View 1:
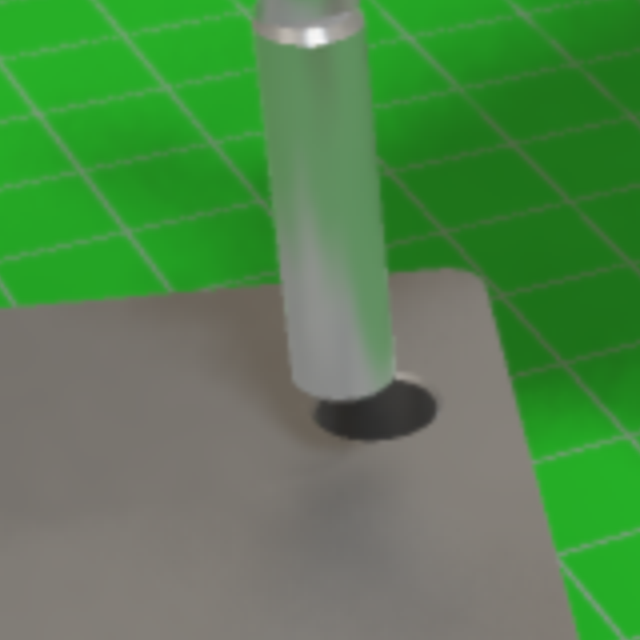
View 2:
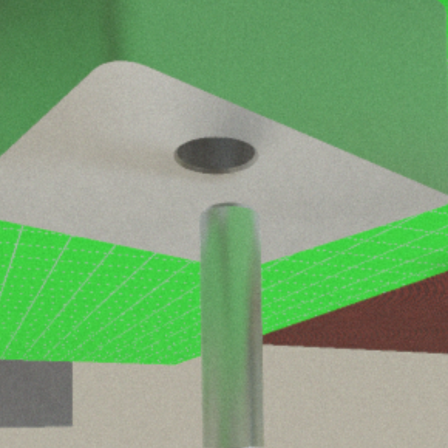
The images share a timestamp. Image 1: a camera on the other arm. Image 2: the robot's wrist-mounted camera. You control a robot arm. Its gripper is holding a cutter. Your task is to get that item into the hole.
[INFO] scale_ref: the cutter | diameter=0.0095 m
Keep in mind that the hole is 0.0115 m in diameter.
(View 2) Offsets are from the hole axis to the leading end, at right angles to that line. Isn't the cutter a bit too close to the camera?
No
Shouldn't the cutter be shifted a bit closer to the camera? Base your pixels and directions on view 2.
Yes
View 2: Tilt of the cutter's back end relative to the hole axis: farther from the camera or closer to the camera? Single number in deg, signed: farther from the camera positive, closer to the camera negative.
0
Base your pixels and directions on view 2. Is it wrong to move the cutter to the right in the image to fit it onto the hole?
Yes
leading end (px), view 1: (345, 380)
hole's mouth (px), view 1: (376, 405)
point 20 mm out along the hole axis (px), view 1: (359, 223)
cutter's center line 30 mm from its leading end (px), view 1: (315, 90)
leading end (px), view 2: (229, 211)
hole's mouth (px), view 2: (216, 156)
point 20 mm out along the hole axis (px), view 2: (218, 291)
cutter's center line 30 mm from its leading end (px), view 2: (232, 404)
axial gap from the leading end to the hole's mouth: 6 mm
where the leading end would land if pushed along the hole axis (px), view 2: (229, 171)
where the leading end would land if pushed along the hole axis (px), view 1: (350, 435)
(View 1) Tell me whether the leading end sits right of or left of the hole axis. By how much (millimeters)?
left, 3 mm
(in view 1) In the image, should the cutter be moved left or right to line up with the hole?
Right
